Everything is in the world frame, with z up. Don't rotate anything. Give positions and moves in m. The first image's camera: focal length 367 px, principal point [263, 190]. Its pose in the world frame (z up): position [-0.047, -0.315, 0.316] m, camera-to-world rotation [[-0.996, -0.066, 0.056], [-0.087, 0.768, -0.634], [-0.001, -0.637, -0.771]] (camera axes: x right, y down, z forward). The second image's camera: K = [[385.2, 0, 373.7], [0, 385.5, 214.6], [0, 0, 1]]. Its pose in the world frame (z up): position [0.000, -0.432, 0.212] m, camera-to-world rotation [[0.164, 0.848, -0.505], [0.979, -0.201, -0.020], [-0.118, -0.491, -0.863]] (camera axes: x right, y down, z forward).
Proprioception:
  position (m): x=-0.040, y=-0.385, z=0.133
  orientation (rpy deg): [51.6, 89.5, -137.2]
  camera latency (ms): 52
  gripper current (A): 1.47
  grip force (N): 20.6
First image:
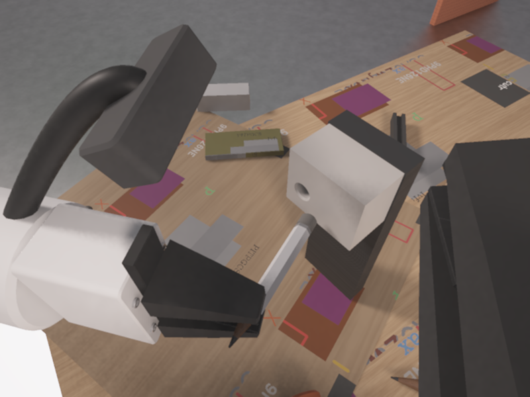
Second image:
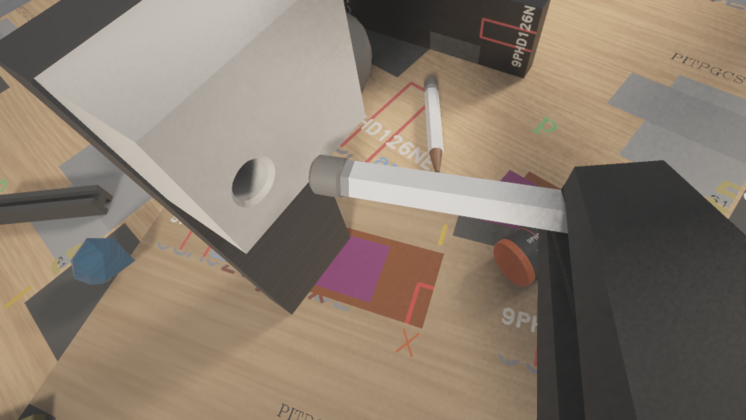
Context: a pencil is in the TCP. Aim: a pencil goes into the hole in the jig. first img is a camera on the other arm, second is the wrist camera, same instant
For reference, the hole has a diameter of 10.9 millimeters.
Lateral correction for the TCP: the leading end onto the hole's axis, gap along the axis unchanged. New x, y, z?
x=-0.030, y=-0.394, z=0.142
